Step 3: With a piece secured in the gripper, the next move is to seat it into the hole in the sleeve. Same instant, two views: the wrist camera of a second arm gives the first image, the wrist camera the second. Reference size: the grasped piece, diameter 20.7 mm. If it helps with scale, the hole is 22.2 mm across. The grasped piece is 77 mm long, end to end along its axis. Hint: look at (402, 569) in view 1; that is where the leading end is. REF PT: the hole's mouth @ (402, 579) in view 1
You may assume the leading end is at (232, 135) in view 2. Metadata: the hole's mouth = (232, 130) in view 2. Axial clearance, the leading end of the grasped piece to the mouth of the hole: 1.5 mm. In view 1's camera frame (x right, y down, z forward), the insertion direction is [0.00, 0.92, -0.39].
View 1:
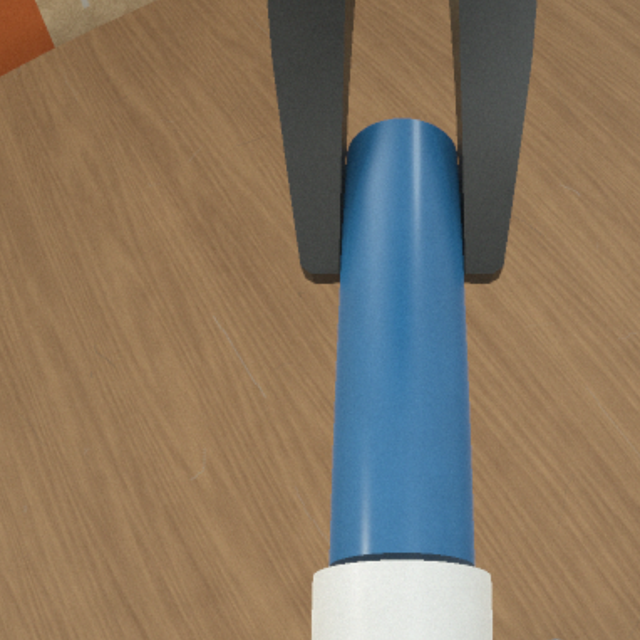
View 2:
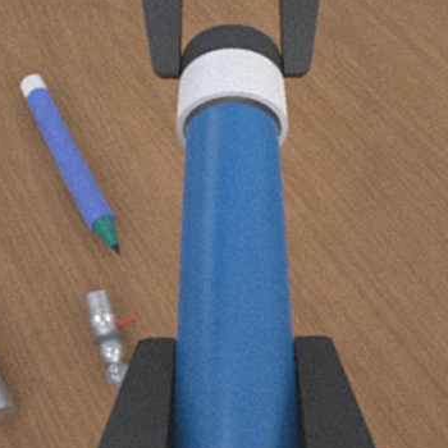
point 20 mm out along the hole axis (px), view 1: (402, 447)
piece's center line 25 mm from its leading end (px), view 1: (402, 407)
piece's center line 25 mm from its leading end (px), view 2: (233, 232)
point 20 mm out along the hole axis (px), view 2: (233, 204)
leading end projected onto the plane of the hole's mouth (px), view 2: (232, 130)
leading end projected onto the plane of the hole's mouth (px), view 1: (402, 579)
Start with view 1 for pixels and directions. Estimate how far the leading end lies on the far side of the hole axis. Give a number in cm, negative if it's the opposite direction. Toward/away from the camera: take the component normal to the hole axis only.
0.00
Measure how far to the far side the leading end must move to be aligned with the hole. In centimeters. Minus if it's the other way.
0.00
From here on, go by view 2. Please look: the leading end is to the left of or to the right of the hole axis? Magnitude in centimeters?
0.00 cm
